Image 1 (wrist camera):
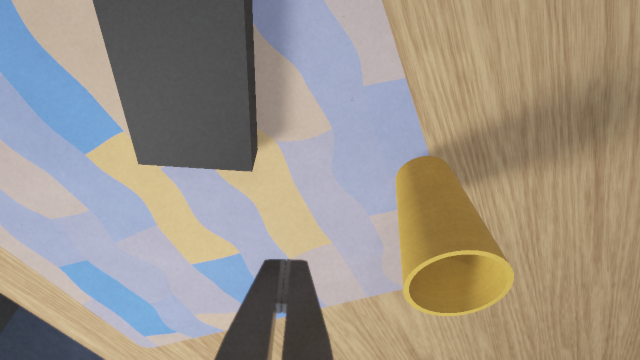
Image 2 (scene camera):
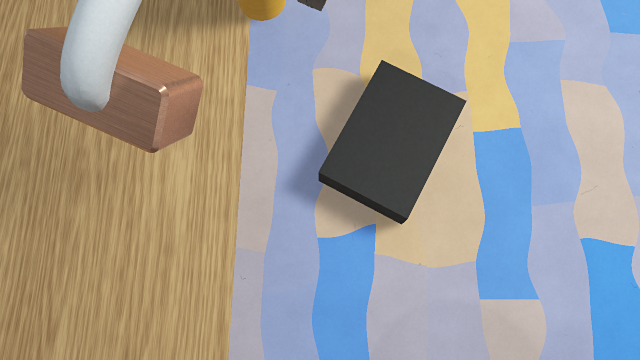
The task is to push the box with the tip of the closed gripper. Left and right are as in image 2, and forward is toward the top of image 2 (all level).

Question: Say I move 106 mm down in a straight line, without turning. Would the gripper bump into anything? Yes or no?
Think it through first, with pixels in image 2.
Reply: Path of the gripper's tip: (311, 4) to (313, 85)
Height above the table: 162 mm to 55 mm
Nothing is in the way.
Answer: No
